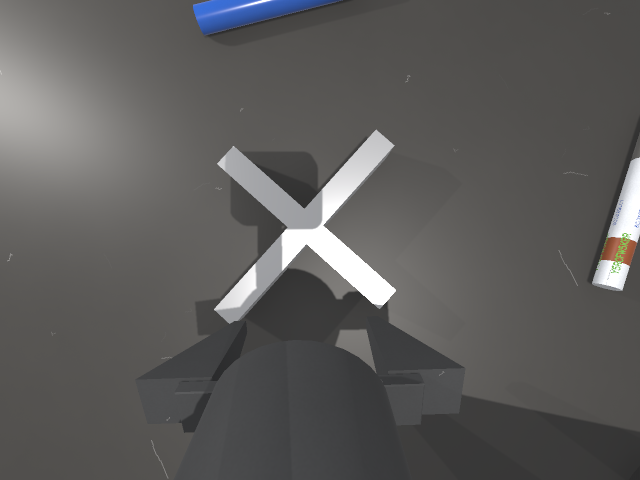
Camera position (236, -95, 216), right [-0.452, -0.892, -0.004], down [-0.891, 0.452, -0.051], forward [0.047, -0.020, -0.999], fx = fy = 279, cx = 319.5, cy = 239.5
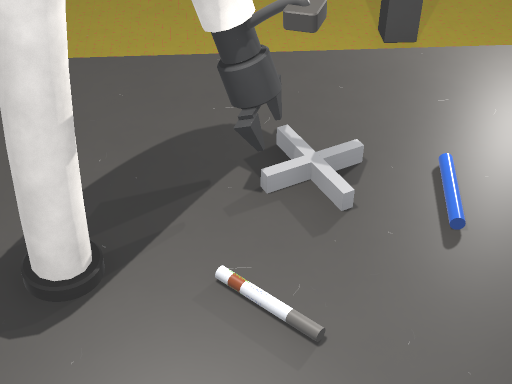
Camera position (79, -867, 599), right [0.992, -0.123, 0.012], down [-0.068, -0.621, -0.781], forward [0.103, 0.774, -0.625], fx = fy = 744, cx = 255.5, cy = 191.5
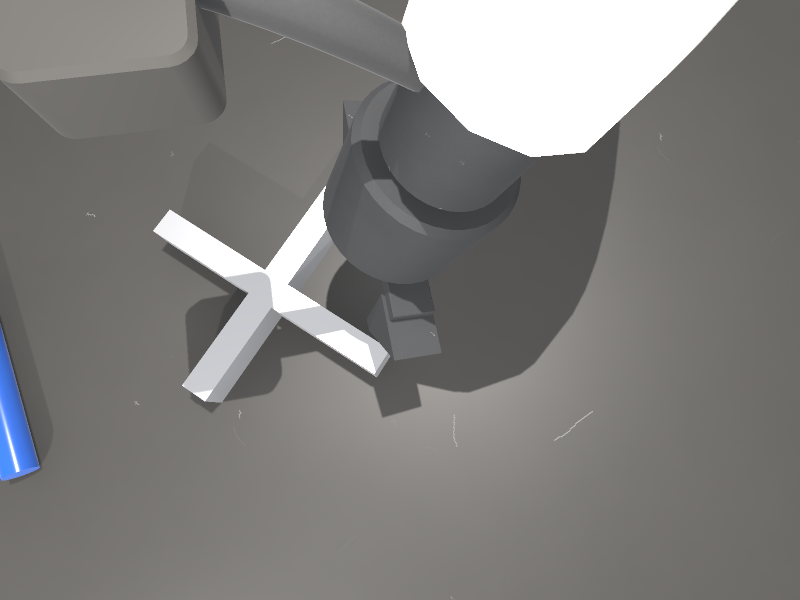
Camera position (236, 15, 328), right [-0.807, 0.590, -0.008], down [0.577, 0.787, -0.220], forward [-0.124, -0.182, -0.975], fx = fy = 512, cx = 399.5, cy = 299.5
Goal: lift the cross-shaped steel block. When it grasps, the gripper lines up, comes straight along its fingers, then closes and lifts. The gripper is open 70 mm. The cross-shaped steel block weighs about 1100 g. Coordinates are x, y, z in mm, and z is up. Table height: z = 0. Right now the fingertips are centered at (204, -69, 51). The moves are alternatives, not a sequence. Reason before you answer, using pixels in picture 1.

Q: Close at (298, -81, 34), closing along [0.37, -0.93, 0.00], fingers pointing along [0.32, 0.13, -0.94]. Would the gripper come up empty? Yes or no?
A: Open fingertips: (223, 219) and (294, 141)
Their height above the table: 34 mm
Way in: clear.
Between the pads: nothing. They close 5 mm short of it.
Answer: Yes

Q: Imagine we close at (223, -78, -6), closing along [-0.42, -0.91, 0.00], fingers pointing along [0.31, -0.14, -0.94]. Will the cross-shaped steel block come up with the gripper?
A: Open fingertips: (265, 280) and (353, 277)
Their height above the table: -6 mm
Way in: a finger hits the cross-shaped steel block at (247, 308).
Answer: No.
